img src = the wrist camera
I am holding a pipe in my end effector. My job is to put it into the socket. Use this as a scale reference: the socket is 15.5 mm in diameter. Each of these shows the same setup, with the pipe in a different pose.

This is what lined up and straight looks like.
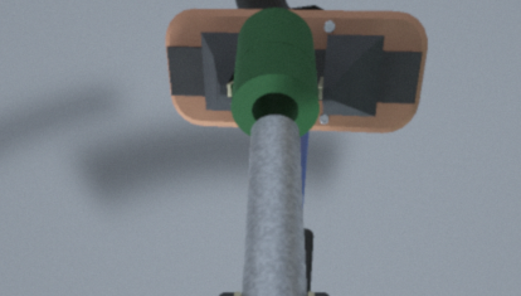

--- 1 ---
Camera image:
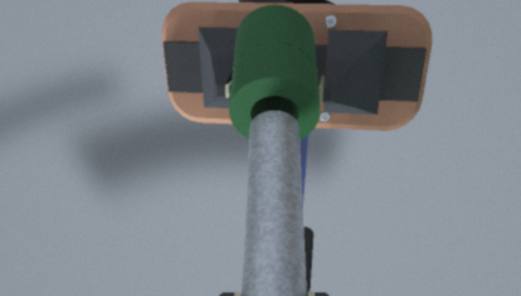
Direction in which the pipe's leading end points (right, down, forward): [-0.01, -0.84, 0.55]

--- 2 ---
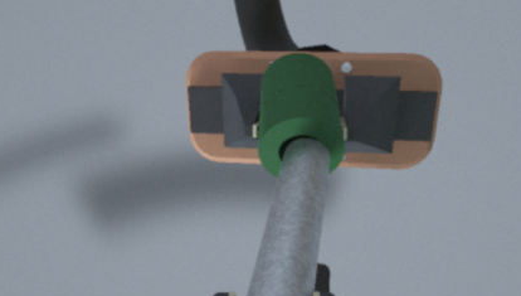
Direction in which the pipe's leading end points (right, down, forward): [0.16, -0.69, 0.71]

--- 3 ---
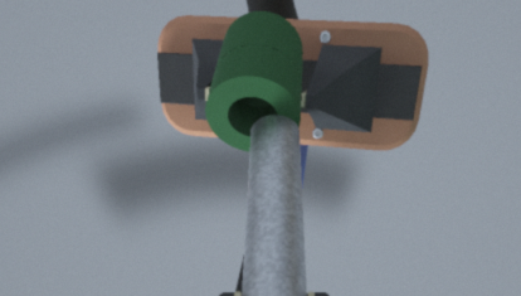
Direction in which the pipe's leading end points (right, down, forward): [-0.01, -0.82, 0.58]

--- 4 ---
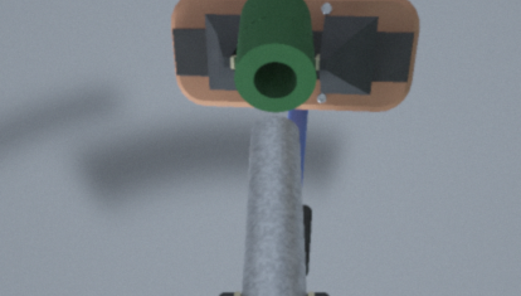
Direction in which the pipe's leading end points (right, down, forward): [-0.01, -0.81, 0.58]

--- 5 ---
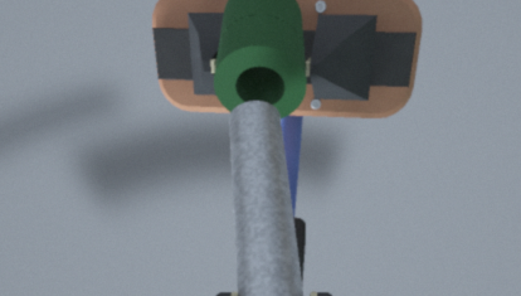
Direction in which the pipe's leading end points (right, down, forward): [-0.11, -0.88, 0.47]

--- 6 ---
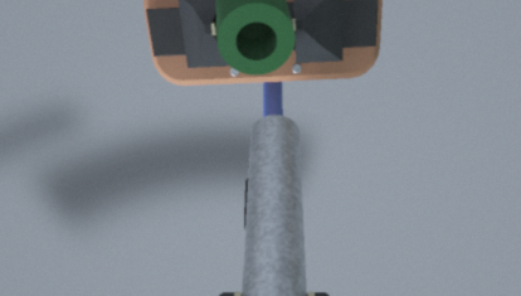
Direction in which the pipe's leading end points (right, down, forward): [-0.01, -0.82, 0.58]
